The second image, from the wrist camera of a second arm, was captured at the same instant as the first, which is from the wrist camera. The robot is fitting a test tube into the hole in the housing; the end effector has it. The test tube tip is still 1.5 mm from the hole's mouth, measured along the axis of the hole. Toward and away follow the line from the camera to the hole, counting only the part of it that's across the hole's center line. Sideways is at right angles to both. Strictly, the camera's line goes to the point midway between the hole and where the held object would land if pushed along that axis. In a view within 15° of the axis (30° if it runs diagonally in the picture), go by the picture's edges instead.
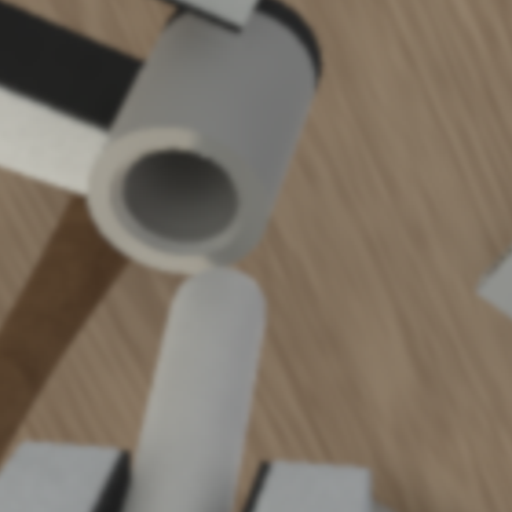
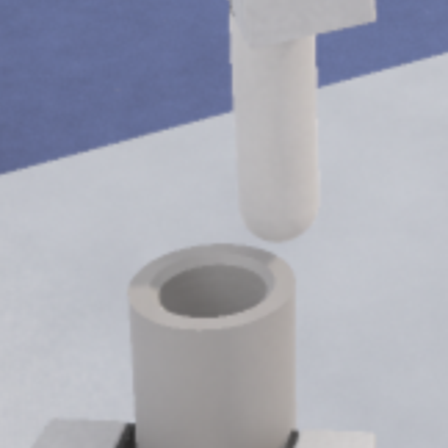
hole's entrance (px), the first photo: (177, 202)
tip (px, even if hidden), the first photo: (224, 284)
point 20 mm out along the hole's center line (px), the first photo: (110, 354)
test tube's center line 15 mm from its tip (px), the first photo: (200, 402)
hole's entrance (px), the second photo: (212, 284)
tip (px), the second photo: (280, 238)
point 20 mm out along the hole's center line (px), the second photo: (206, 100)
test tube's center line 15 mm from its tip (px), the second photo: (275, 100)
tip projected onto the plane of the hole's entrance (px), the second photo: (280, 251)
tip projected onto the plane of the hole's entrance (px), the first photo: (228, 273)
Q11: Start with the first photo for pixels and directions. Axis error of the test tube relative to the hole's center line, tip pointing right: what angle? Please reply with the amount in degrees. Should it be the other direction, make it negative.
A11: -6
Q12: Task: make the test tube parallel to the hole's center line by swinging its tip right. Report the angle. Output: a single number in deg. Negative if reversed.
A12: 6
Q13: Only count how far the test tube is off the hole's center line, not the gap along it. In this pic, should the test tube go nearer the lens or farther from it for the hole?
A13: Nearer
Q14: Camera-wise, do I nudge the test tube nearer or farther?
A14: nearer
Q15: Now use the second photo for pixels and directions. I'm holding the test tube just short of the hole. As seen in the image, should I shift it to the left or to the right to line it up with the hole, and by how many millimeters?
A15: To the left, 6.6 mm
